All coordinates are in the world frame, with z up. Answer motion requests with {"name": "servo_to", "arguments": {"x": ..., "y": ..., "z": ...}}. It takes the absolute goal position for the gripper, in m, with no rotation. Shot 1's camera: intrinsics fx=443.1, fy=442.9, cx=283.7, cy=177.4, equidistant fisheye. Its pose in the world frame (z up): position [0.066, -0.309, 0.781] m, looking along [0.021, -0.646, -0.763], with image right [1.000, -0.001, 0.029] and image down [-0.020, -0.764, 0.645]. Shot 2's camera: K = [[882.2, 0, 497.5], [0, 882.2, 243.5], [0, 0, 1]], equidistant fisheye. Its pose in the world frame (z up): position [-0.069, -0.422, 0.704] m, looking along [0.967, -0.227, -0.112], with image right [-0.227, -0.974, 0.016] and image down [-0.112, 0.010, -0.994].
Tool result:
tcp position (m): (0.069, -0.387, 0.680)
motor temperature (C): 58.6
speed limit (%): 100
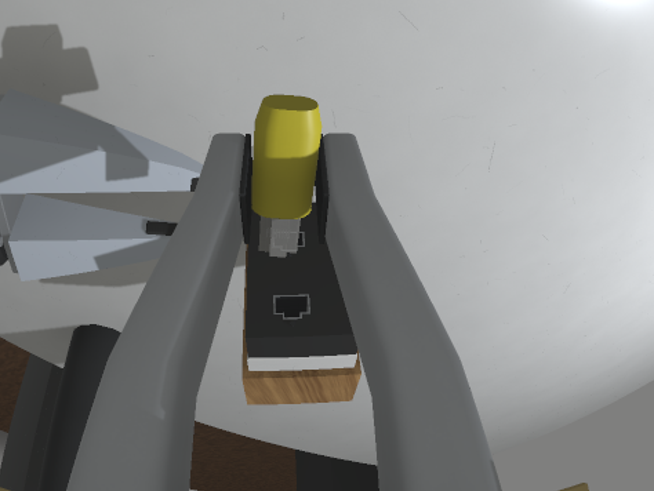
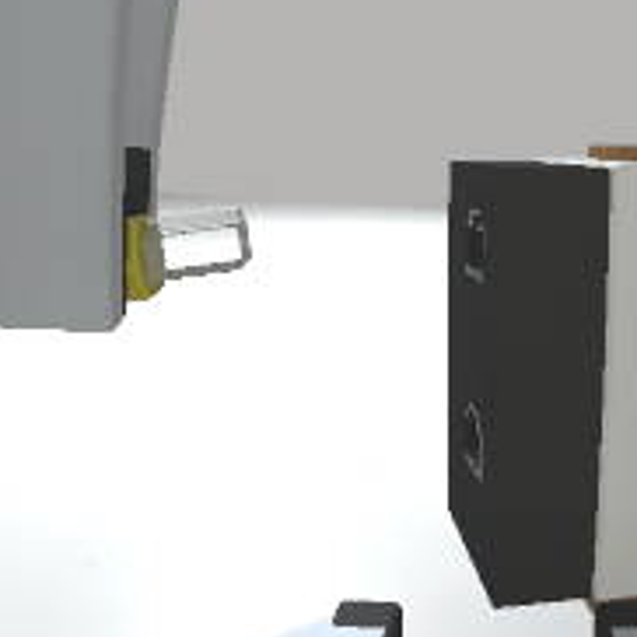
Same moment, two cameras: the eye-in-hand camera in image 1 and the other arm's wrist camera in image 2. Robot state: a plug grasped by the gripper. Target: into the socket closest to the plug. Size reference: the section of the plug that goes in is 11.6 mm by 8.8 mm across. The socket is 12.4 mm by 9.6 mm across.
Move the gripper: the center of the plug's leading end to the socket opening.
{"name": "servo_to", "arguments": {"x": 0.074, "y": -0.424, "z": 0.678}}

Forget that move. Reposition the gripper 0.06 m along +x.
{"name": "servo_to", "arguments": {"x": 0.129, "y": -0.387, "z": 0.680}}
